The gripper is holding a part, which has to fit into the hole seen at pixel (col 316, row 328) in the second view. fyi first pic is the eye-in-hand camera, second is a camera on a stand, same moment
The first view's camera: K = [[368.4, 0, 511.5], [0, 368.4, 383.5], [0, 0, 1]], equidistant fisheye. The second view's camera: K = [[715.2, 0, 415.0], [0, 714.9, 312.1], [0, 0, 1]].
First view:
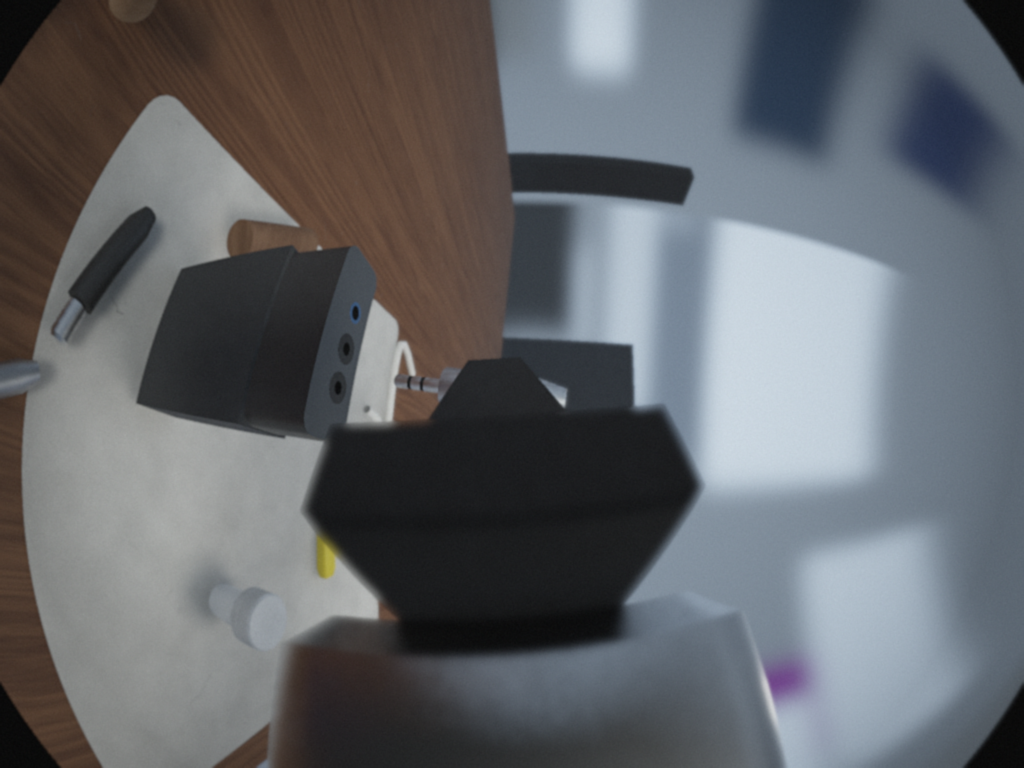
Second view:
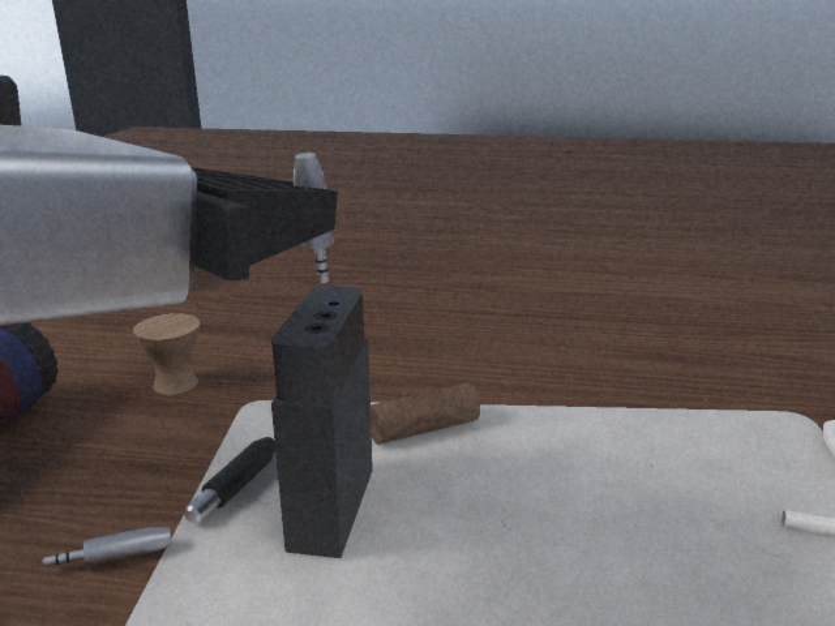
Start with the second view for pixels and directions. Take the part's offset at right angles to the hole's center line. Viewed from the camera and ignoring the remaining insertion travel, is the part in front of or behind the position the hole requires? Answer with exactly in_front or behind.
behind
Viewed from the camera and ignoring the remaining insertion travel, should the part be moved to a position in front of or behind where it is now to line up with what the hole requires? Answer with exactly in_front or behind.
in_front
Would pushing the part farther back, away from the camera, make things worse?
Yes
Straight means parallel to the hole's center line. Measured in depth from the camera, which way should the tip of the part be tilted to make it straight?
Toward the camera
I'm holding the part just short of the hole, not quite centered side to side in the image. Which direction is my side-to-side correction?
Leftward.
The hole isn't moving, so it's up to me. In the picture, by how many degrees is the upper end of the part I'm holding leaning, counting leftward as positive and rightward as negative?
5°
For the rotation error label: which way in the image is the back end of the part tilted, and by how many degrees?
Left, 5°
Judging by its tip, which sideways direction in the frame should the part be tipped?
Left
